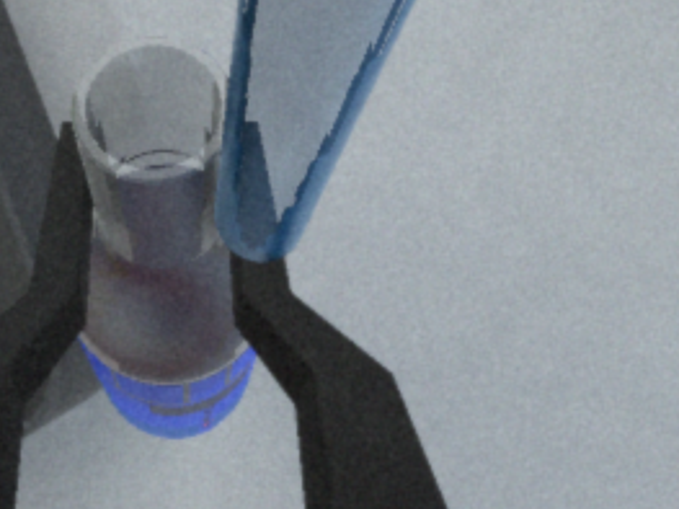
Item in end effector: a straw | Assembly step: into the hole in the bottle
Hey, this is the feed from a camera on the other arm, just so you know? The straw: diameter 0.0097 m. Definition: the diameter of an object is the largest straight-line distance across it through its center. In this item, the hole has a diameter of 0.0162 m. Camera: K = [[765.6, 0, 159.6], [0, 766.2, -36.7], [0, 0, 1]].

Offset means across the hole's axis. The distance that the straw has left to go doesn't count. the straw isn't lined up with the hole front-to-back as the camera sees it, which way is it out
forward, toward the camera
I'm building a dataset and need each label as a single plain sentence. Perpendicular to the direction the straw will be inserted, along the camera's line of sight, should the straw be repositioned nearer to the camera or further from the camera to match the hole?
It should be repositioned further from the camera.
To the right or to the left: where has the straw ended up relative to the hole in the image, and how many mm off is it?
To the right, 12.2 mm
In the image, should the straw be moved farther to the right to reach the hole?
No
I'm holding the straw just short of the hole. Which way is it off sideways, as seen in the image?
Right.
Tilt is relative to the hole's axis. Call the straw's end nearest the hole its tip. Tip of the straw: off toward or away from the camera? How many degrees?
Away, 4.1°
